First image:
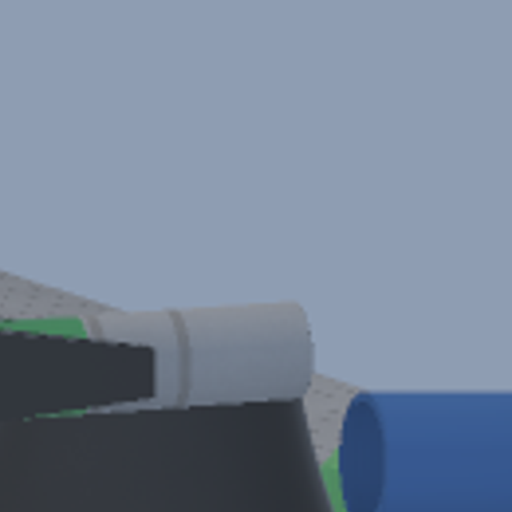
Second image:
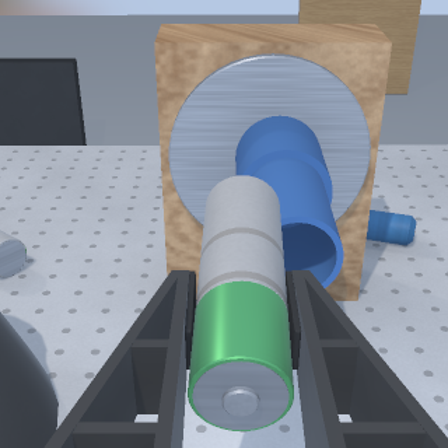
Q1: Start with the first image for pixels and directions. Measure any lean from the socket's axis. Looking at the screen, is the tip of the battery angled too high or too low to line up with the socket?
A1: Too high

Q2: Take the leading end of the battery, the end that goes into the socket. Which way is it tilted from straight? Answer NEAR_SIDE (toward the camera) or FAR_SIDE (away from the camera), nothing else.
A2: NEAR_SIDE

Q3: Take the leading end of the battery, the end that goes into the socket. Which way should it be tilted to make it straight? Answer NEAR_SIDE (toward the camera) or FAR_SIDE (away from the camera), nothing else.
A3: FAR_SIDE

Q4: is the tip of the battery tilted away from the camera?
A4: no

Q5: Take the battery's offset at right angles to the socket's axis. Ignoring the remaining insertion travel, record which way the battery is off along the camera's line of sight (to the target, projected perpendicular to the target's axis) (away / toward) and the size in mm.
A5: Away, 10 mm

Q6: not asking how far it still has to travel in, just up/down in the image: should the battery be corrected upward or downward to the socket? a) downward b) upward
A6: a

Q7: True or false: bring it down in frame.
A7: True

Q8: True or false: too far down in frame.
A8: False
